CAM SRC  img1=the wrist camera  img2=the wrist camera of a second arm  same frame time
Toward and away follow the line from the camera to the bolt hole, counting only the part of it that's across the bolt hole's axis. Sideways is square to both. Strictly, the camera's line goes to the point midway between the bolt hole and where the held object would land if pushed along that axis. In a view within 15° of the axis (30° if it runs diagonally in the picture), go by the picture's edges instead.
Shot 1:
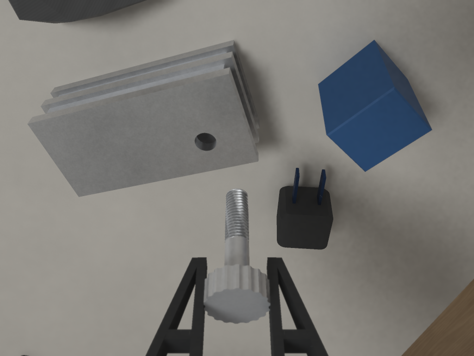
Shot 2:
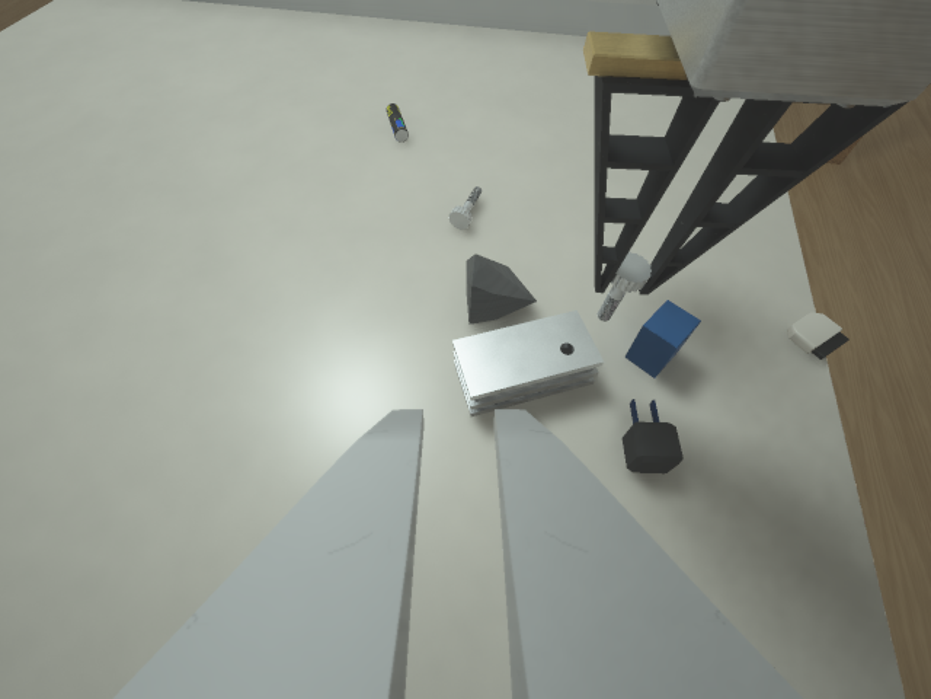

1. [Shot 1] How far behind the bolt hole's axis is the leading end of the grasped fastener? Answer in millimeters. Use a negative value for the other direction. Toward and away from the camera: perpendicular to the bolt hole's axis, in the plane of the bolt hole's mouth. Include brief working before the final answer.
Shot 1: leading end at [236, 195], bolt hole at [205, 142]
Shot 2: leading end at [603, 316], bolt hole at [567, 348]
Let g be the gap along the axis, d the offset away from shot 1's camera, and s the offset to the right in shot 1
s ≈ 14.7 mm
In shot 1 it looks 16.5 mm out along the axis: 0.6 g + 0.8 d - 0.05 s = 16.5
In shot 2 it looks 24.6 mm out along the axis: 0.56 g - 0.8 d + 0.2 s = 24.6
Solving: g = 33.5 mm, d = -3.6 mm
So: -3.6
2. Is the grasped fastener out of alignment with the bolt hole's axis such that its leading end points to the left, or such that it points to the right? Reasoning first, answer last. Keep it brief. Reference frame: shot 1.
Leading end at [236, 195]
30 mm back along its center line: [236, 266]
If it were straight, that would be at [231, 262]
The difference has a component of 6.4 px to the right
At about 3.27 px/mm, that's 6.4 / 3.27 = 2.0 mm
Its back end leans asin(2.0 / 30) = 4° that way, so its leading end points to the left
So: Left
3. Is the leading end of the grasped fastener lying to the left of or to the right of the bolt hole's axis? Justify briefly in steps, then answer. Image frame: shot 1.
Leading end at [236, 195], bolt hole at [205, 142]
Gap along the axis ≈ 33.7 mm
Pushed straight in, it lands at [241, 140]
Its miss has a component of 35.6 px to the right
Scale that way ≈ 2.41 px/mm
Offset = 35.6 / 2.41 = 14.8 mm
So: Right
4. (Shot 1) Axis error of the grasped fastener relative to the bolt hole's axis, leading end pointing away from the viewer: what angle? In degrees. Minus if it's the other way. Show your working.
If it were straight, the grasped fastener would be seen about 43° from end-on
It's seen about 46° from end-on
Its back end leans 46 - 43 = 3° away from the viewer, so its leading end points toward the viewer
So: -3
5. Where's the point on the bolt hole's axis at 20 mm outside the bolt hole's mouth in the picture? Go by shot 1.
[199, 172]
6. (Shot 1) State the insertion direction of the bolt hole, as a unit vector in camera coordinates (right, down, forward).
[0.06, -0.65, 0.76]
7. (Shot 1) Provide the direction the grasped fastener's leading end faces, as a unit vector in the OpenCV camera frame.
[0.00, -0.69, 0.72]
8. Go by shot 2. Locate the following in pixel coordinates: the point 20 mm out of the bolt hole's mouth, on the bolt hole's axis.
[573, 331]
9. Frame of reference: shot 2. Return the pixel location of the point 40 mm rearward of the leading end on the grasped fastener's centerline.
[629, 272]
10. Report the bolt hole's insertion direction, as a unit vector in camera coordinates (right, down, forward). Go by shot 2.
[0.02, 0.53, 0.85]
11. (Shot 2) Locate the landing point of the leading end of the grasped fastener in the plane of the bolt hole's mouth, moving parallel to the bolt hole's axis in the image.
[590, 347]
